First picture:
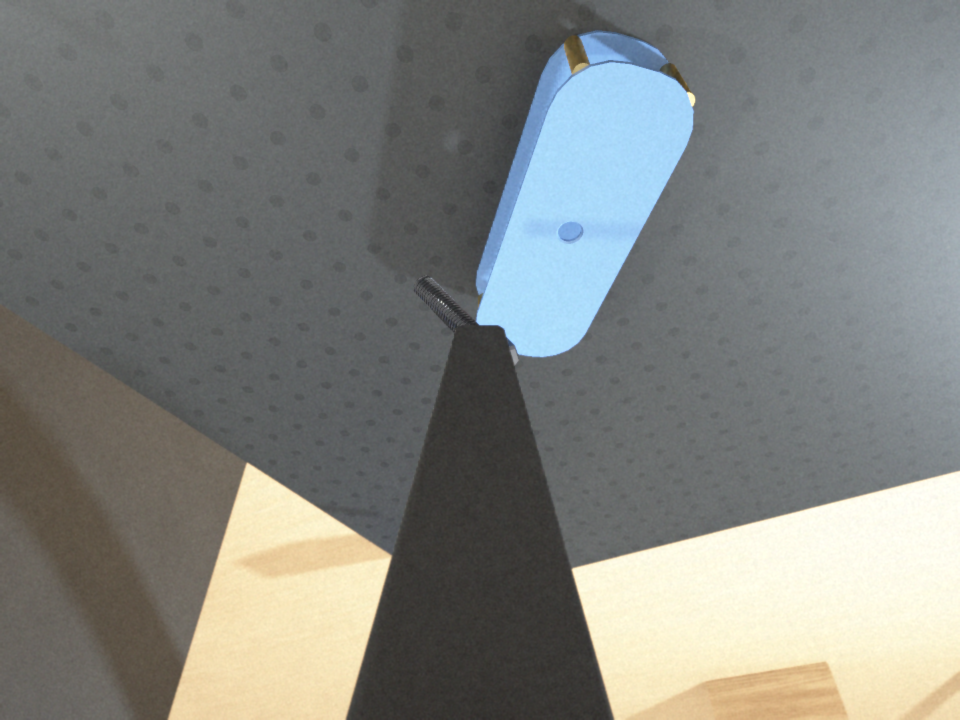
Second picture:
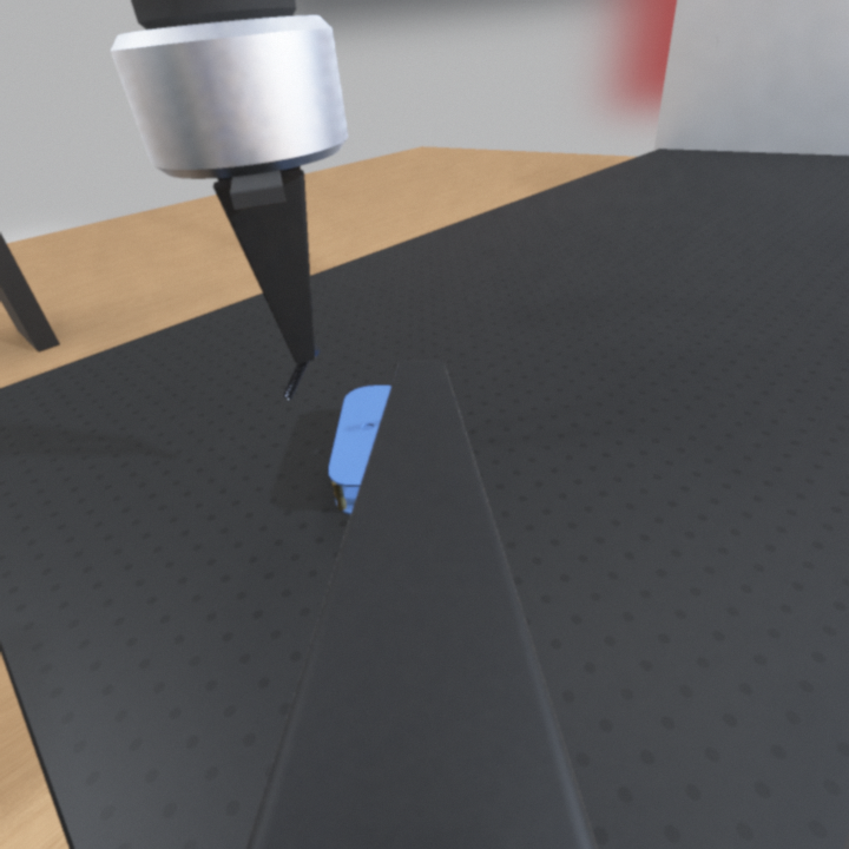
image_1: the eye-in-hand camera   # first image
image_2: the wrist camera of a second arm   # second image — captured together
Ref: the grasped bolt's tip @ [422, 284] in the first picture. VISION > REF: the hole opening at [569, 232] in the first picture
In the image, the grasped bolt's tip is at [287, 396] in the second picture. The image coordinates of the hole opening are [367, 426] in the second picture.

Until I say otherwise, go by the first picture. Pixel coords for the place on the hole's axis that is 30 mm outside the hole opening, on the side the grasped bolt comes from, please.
[582, 297]

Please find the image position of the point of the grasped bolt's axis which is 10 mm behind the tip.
[443, 305]

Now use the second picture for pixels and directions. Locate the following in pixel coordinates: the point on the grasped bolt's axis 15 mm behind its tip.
[297, 375]

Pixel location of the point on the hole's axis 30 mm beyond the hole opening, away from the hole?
[360, 384]

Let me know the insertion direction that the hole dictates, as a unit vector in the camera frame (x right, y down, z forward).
[0.08, 0.81, 0.58]

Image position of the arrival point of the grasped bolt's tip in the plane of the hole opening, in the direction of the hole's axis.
[298, 437]

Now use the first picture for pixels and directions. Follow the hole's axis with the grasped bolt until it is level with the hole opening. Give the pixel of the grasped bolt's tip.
[428, 221]

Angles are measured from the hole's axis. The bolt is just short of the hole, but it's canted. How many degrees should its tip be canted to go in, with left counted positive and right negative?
-34.3°

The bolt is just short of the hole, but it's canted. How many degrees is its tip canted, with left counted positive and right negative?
+34.3°

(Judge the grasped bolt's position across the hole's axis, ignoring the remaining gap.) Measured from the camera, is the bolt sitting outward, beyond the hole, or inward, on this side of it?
Inward
